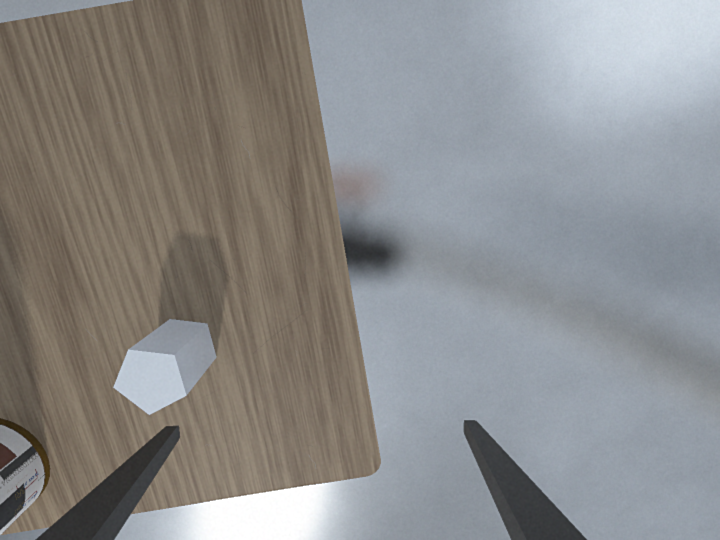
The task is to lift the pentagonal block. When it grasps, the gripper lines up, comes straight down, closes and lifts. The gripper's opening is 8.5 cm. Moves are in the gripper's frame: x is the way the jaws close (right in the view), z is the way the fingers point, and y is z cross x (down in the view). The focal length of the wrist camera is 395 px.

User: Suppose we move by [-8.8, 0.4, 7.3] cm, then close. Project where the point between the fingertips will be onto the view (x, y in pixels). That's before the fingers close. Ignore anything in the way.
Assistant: [148, 348]

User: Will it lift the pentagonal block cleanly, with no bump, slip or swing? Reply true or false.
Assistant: false

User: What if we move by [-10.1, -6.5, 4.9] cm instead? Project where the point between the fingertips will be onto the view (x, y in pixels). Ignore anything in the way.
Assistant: [61, 204]

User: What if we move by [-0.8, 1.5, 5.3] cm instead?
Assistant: [314, 387]

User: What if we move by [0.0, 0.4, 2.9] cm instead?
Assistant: [328, 390]

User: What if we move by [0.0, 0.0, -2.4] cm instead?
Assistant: [316, 487]
